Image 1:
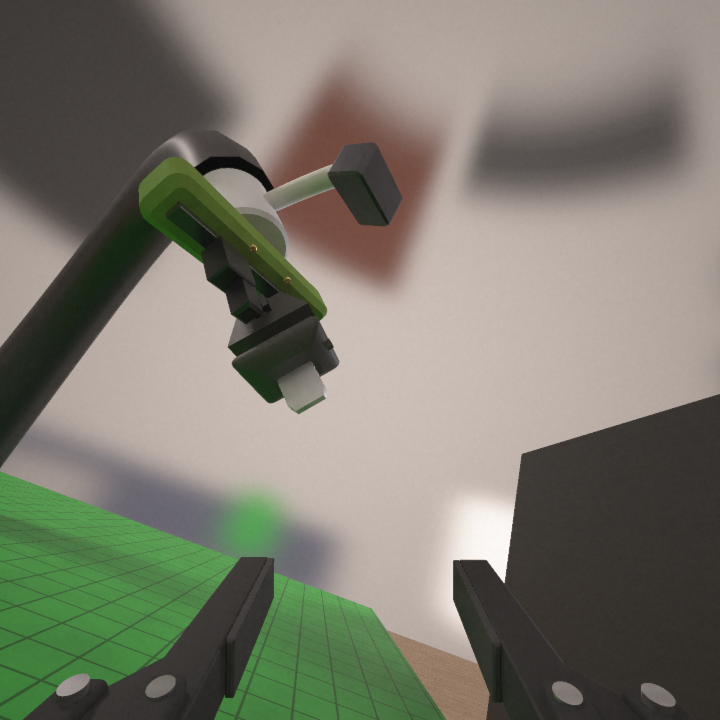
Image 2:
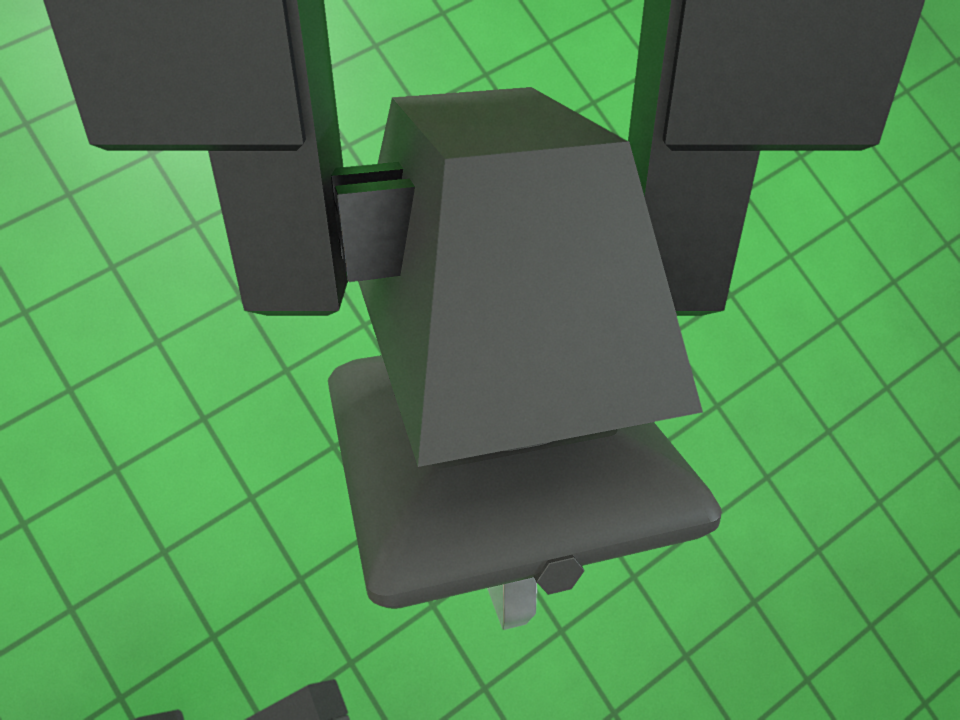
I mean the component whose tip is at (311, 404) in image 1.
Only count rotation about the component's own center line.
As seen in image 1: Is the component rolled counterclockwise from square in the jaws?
No
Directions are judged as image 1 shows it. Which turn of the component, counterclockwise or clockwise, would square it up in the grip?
Counterclockwise
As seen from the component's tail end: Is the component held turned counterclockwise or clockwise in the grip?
Counterclockwise
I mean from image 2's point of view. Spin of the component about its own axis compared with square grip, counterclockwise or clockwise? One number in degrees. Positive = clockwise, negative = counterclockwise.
-16
